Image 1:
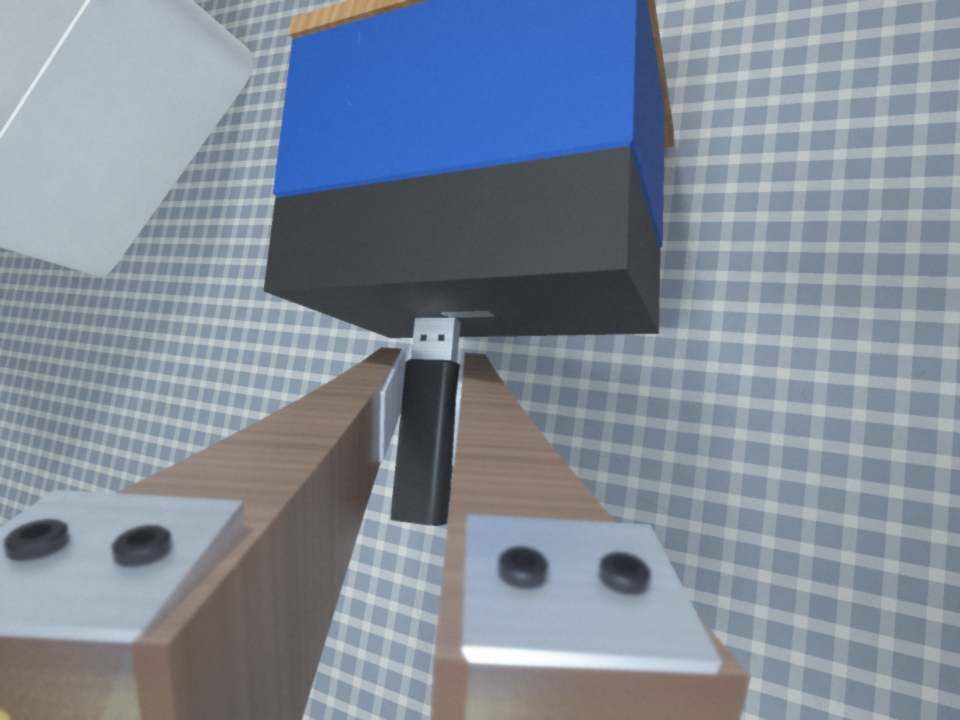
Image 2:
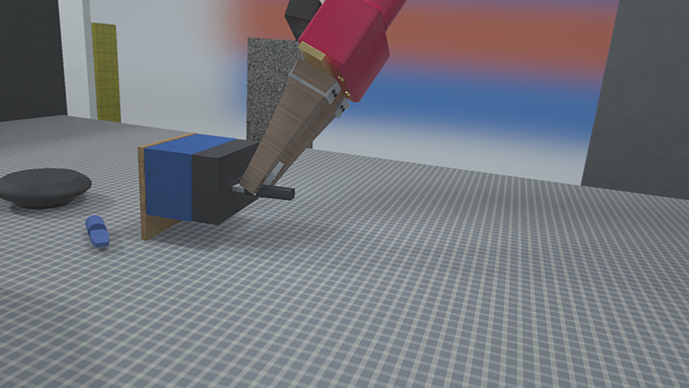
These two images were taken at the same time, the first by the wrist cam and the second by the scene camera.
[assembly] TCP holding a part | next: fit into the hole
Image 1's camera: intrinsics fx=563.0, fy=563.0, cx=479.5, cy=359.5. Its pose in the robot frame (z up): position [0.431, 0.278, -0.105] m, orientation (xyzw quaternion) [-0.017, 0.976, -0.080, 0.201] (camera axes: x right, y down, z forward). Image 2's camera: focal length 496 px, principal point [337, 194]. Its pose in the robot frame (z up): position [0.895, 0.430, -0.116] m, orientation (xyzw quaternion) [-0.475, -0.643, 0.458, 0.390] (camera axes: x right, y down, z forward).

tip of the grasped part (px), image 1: [437, 319]
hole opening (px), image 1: [467, 314]
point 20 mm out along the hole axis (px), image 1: [462, 390]
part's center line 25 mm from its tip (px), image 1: [429, 410]
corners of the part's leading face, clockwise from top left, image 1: [414, 317], [454, 316], [461, 321], [421, 321]
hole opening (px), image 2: [239, 181]
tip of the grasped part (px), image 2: [235, 187]
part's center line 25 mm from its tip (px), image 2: [261, 190]
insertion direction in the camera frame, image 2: [-0.97, -0.13, 0.22]
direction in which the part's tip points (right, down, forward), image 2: [-0.97, -0.12, 0.23]
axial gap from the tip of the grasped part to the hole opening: 0.02 cm
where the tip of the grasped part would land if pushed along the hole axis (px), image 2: [234, 187]
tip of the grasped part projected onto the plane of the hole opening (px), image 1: [437, 318]
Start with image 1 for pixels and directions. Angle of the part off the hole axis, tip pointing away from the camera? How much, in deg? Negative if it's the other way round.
+1
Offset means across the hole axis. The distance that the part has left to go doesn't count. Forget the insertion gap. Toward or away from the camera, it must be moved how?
Toward the camera
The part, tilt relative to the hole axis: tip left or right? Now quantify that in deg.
1 degree right
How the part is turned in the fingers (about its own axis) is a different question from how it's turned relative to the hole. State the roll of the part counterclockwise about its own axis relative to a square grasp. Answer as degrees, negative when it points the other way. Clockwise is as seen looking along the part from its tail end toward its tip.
+22
